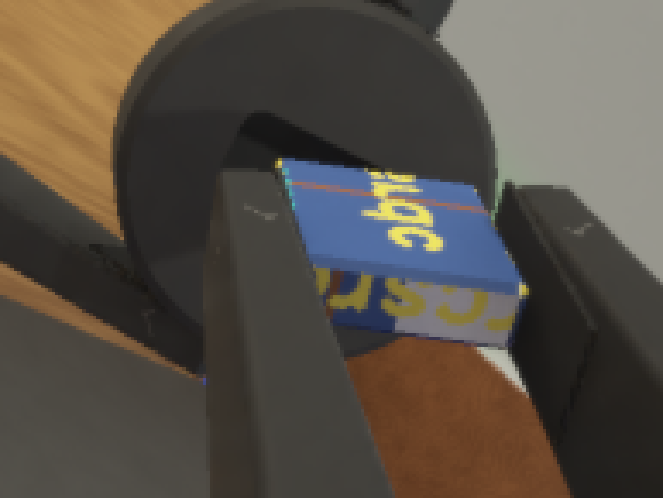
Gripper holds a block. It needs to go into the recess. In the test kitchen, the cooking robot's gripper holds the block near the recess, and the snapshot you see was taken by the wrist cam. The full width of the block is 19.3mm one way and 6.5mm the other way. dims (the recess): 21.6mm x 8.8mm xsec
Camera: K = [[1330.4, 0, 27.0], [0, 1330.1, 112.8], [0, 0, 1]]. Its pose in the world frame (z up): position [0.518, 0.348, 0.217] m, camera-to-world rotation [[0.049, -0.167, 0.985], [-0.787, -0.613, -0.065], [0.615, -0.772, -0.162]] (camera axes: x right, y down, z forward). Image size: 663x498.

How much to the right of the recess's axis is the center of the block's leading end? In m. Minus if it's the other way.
0.0026
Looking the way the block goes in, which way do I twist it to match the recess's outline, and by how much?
Clockwise, 19°
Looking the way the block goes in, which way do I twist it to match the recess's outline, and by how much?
Clockwise, 19°
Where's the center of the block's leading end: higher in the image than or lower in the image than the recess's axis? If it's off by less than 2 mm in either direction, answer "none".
none
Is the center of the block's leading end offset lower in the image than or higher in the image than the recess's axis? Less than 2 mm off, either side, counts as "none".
none
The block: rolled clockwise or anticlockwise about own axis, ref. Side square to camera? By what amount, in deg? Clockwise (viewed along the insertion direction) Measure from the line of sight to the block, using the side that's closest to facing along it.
29 degrees clockwise
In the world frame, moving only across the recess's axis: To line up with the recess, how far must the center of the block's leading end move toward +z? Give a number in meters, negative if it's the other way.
-0.0023
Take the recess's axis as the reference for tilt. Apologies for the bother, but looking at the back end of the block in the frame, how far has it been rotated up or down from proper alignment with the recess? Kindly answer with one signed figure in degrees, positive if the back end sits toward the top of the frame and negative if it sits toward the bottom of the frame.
-13°
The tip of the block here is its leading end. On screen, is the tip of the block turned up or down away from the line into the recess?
up
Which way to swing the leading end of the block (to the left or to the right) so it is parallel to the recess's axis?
Left
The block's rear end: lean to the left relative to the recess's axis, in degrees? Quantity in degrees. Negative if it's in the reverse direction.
3
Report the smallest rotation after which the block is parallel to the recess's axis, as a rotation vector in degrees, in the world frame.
[0, 12, -6]
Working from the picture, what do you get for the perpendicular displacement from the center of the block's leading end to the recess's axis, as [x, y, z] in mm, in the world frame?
[0.0, 1.5, -2.3]
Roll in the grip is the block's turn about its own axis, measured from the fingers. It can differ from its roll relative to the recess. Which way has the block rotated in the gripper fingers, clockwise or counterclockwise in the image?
Clockwise
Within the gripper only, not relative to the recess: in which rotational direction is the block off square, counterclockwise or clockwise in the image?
Clockwise
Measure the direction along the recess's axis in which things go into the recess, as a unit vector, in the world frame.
[1.00, 0.00, -0.01]
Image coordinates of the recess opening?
(324, 186)
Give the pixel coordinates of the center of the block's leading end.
(369, 198)
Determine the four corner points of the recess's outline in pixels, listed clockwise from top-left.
(253, 104), (435, 196), (394, 267), (213, 177)
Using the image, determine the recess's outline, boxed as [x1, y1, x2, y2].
[213, 104, 435, 267]
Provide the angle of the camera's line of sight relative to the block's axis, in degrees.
27
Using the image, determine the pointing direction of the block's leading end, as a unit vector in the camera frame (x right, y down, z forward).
[0.09, -0.37, 0.92]
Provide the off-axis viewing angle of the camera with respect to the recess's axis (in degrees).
16
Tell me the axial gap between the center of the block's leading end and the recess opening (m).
0.0098
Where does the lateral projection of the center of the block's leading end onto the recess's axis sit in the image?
(342, 207)
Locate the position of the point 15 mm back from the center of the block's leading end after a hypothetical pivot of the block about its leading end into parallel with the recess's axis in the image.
(405, 236)
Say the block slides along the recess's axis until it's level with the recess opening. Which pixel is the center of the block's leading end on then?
(349, 178)
